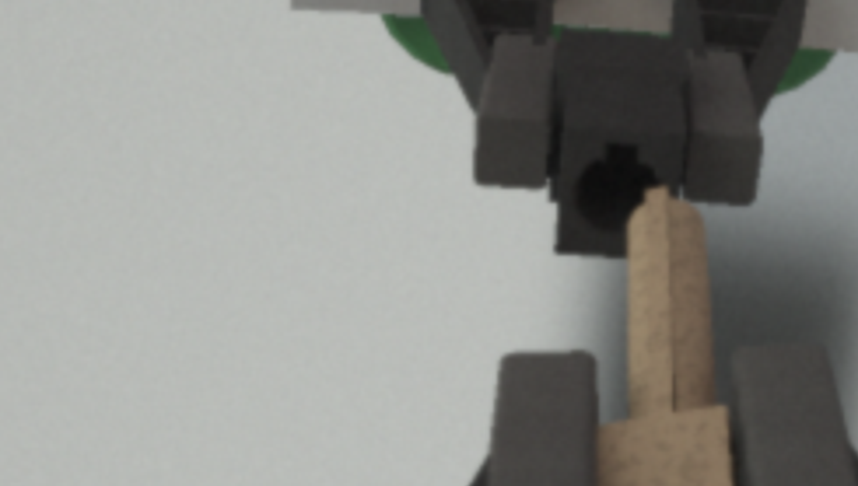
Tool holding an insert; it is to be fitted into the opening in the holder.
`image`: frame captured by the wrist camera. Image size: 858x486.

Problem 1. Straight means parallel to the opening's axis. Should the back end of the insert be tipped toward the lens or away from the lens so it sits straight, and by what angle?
Toward the lens, 11°

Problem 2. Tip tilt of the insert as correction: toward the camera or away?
As correction, the tip should be tilted 11° away from the camera.

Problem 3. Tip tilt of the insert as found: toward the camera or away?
As found, the tip is tilted 11° toward the camera.

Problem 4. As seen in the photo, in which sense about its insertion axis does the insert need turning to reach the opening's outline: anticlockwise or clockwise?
clockwise

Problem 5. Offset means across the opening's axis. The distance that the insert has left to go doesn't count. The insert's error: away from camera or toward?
Away from the camera.

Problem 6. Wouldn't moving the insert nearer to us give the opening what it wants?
Yes

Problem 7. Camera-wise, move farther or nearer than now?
Nearer

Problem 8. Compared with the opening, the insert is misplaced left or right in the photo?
Right

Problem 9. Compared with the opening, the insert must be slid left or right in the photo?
Left
